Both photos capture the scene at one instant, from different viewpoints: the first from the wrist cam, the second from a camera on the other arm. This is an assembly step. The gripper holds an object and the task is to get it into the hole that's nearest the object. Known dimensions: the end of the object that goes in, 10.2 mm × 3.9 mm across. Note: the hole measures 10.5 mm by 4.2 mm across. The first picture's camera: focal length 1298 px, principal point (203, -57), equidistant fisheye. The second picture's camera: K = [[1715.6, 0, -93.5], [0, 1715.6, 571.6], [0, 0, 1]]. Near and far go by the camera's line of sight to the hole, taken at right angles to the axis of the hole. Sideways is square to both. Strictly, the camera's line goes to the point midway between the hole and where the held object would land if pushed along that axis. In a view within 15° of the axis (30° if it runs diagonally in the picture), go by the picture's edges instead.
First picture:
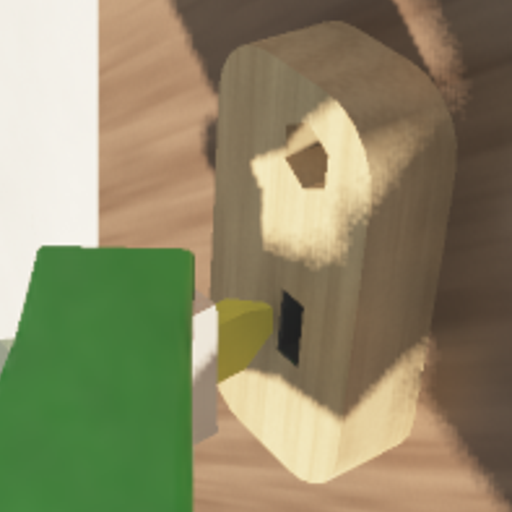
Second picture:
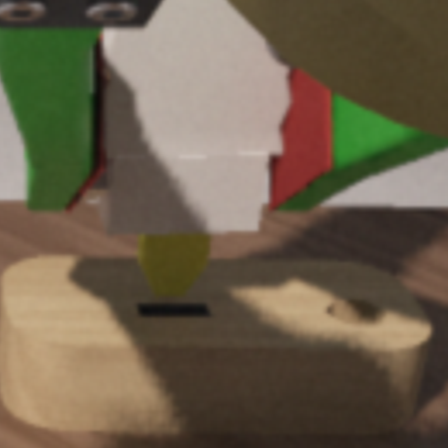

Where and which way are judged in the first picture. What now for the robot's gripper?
Swing the object's back end 4° up in the image, pivoting on its leading end. Roll it 2° clockwise, as seen from its back end. Move the object 3 mm down in the image and 3 mm towards the camera. Then push it straight in.
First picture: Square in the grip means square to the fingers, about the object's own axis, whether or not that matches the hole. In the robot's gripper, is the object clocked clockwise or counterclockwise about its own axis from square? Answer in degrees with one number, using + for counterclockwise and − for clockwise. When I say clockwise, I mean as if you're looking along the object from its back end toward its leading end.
0
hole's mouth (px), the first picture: (290, 329)
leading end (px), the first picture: (268, 317)
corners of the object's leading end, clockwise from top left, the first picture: (265, 302), (272, 308), (272, 332), (264, 326)
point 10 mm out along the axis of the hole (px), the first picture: (230, 354)
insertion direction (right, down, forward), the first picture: [0.83, -0.19, 0.52]
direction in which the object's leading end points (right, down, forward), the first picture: [0.79, -0.24, 0.57]
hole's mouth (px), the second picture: (173, 309)
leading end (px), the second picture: (168, 294)
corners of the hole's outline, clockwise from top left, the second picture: (137, 303), (205, 304), (210, 316), (141, 315)
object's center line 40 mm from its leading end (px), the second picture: (196, 40)
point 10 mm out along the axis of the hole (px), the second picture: (181, 248)
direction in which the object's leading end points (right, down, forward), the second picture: [0.00, 0.78, 0.62]
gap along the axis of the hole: 1 mm
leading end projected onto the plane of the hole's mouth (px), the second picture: (167, 298)
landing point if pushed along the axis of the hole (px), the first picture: (273, 315)
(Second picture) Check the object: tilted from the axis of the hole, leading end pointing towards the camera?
no
